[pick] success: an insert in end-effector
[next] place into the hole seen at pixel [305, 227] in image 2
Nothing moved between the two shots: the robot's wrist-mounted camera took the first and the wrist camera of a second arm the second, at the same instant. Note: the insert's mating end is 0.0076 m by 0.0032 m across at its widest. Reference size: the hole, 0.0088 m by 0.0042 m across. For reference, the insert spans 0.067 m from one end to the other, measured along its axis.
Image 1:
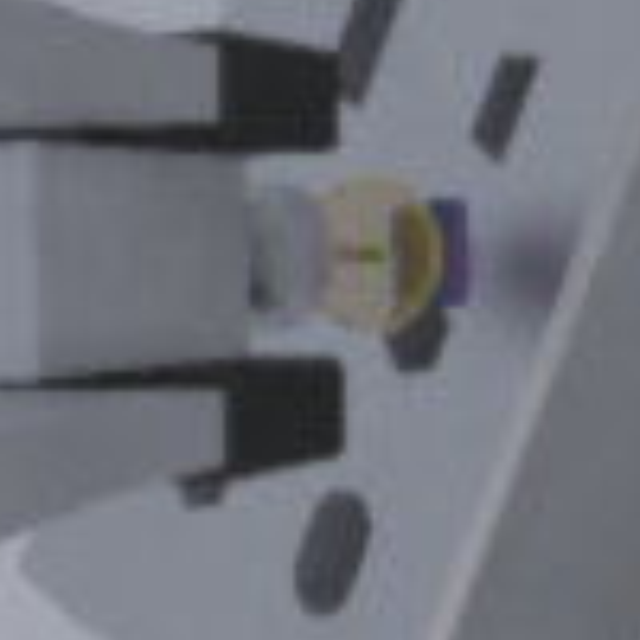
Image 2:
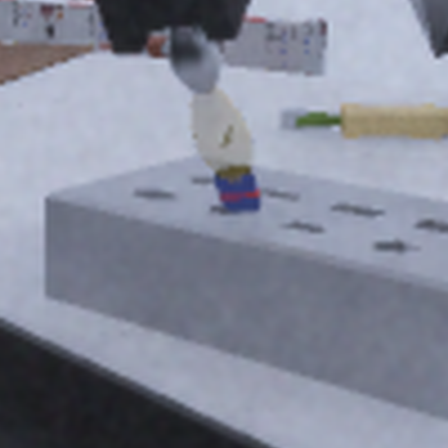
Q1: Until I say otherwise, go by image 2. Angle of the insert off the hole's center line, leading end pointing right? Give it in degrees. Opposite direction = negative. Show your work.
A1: Leading end at [246, 209]
30 mm back along its center line: [201, 79]
If it were straight, that would be at [248, 52]
The difference has a component of 44.0 px left
At about 5.53 px/mm, that's 44.0 / 5.53 = 8.0 mm
Its tail end leans asin(8.0 / 30) = 15° that way, so its leading end points right
Answer: 15
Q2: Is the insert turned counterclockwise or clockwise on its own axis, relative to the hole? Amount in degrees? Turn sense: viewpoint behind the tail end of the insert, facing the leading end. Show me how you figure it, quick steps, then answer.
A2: Across its leading end, its midline runs from [235, 210] to [258, 208]
Matched to the hole, that would run from [237, 207] to [256, 211]
So it's rolled about 23° counterclockwise
Answer: counterclockwise, 23 deg
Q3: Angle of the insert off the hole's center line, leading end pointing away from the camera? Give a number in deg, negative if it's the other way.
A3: 22
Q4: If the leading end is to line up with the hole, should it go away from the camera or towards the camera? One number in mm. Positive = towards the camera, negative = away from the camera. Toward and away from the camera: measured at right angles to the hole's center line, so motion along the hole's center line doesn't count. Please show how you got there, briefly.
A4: Image 2: leading end at [246, 209], hole at [305, 227]
Image 1: leading end at [456, 252], hole at [502, 104]
Let g be the gap along the axis, d the offset away from image 2's camera, and s the offset to the right in image 2
s ≈ -10.8 mm
In image 2 it looks 3.0 mm out along the axis: 0.96 g + 0.26 d + 0.01 s = 3.0
In image 1 it looks 11.3 mm across the axis (down is positive): 0.51 d - 0.86 s = 11.3
Solving: g = 2.2 mm, d = 3.9 mm
Answer: 3.9
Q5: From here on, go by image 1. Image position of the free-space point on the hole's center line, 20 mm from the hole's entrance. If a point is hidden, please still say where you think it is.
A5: [305, 41]
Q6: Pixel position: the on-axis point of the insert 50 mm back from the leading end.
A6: [150, 258]
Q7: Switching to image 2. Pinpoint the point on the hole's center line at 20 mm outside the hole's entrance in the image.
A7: [307, 121]
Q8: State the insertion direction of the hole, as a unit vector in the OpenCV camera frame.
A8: [0.02, 0.99, 0.15]
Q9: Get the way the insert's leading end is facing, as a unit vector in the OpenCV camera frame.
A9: [0.35, 0.83, 0.43]
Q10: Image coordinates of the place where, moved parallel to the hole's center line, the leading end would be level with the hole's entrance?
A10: [246, 219]
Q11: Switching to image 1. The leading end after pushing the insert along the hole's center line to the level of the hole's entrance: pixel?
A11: [475, 257]
